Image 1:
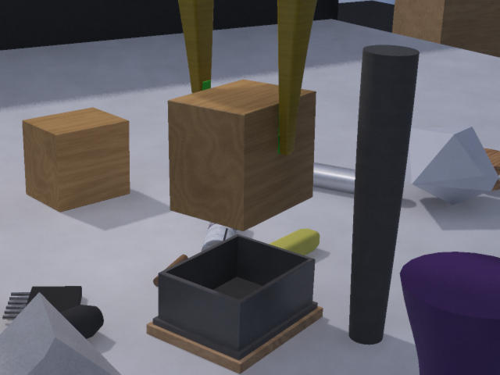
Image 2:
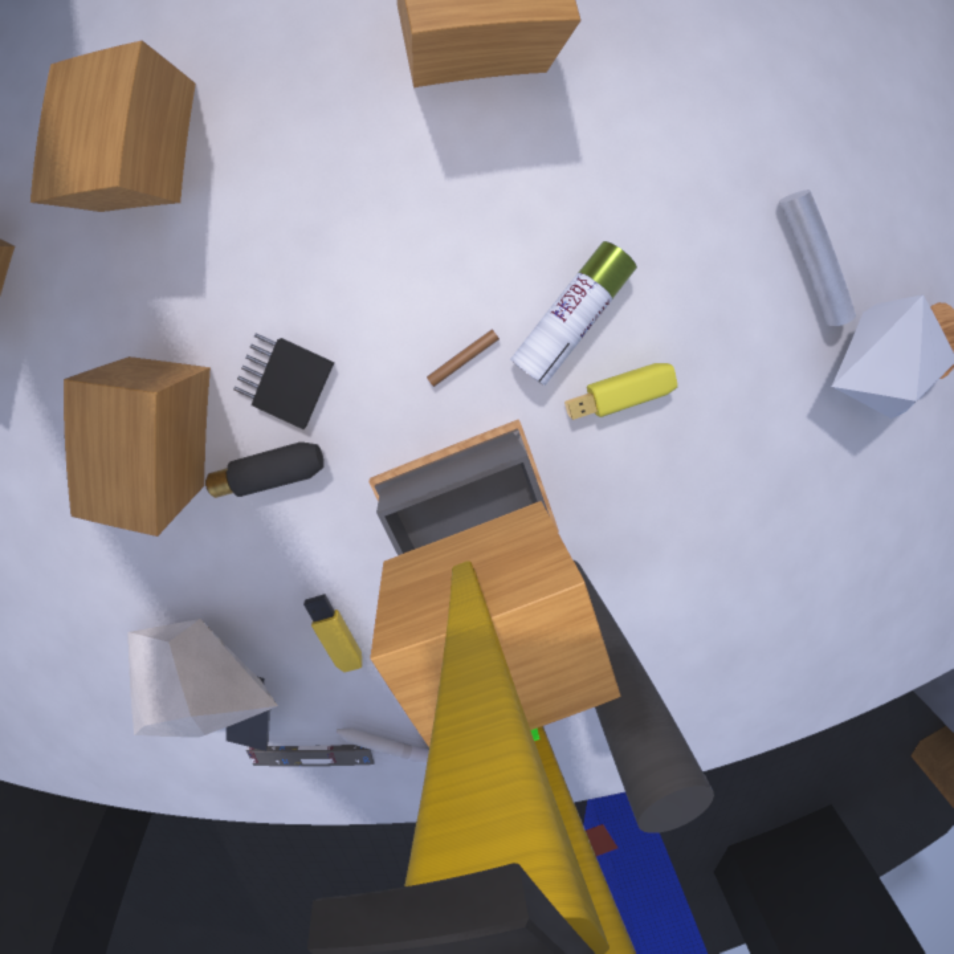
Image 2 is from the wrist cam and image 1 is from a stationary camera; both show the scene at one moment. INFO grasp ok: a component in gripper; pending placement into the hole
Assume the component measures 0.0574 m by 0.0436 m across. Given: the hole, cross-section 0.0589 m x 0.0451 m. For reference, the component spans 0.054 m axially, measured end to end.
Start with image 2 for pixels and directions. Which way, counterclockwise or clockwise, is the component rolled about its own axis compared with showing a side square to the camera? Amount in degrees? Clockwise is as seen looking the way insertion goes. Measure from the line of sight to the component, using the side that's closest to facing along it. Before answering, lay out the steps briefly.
Across its leading end, its midline runs from (409, 609) to (559, 553)
Square to the camera, that would run from (404, 597) to (562, 566)
So it's rolled about 11° counterclockwise
=> 11 deg counterclockwise
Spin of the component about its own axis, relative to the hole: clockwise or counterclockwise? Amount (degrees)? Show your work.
Across its leading end, its midline runs from (409, 609) to (559, 553)
Matched to the hole, that would run from (409, 609) to (559, 553)
So it's rolled about 0°
=> 0 deg
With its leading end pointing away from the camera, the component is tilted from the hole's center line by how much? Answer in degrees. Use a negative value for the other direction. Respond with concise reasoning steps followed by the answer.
Leading end at (483, 582)
10 mm back along its center line: (486, 597)
If it were straight, that would be at (487, 598)
The difference has a component of 0.7 px toward the camera
At about 2.42 px/mm, that's 0.7 / 2.42 = 0.3 mm
Its back end leans asin(0.3 / 10) = 2° that way, so its leading end points away from the camera
=> +2
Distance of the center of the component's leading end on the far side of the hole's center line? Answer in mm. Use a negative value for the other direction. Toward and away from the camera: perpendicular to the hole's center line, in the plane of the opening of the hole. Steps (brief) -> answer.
Image 2: leading end at (483, 582), hole at (473, 536)
Image 1: leading end at (242, 204), hole at (238, 265)
Let g be the gap along the axis, d the offset away from image 2's camera, and s the offset to the right in image 2
s ≈ 0.2 mm
In image 2 it looks 16.7 mm out along the axis: 0.47 g + 0.88 d = 16.7
In image 1 it looks 29.7 mm out along the axis: 0.91 g - 0.31 d + 0.29 s = 29.7
Solving: g = 33.0 mm, d = 1.3 mm
=> +1.3
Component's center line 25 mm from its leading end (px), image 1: (243, 154)
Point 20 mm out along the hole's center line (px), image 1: (239, 228)
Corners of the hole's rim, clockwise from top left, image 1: (165, 272), (238, 236), (308, 258), (239, 299)
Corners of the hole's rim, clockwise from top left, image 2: (384, 516), (523, 462), (556, 554), (428, 602)
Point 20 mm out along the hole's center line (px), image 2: (478, 560)
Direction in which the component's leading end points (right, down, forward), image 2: [-0.09, -0.33, 0.94]
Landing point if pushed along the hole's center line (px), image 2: (474, 539)
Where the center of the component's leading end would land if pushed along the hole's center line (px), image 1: (240, 266)
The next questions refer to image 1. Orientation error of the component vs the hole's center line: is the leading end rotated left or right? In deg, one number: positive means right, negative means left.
+1
